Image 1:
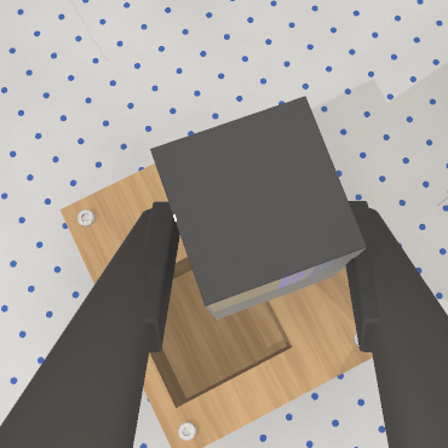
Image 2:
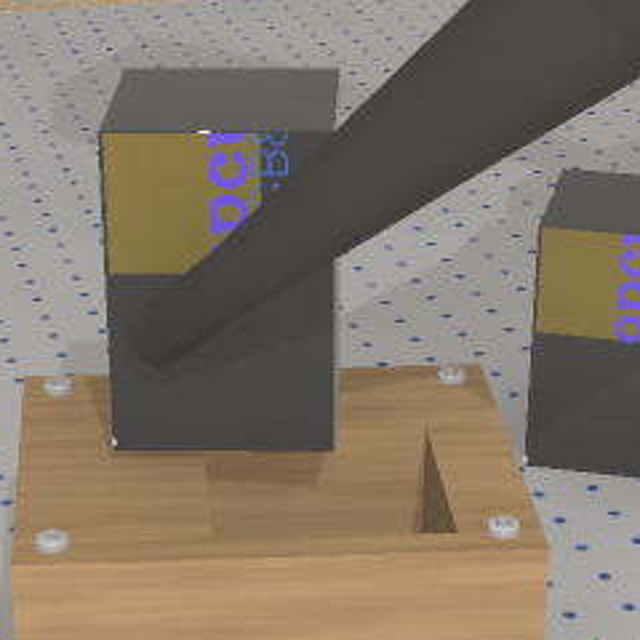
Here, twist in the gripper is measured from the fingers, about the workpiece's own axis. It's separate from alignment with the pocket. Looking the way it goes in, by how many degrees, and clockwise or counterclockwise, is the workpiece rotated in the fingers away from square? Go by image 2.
It's rotated 20.1° counterclockwise away from square.
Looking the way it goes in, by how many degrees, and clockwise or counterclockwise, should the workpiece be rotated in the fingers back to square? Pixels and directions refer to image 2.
It should be rotated 20.1° clockwise back to square.
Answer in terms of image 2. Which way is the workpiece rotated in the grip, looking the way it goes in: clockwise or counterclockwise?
counterclockwise
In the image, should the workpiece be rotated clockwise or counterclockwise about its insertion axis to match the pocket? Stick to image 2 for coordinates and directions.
counterclockwise
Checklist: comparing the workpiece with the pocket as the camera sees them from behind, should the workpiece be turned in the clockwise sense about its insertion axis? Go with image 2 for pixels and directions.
No
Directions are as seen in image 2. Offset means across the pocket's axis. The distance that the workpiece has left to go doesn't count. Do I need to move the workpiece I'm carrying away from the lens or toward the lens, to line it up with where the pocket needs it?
I need to move it toward the lens.
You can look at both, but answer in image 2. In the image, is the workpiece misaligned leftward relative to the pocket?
Yes
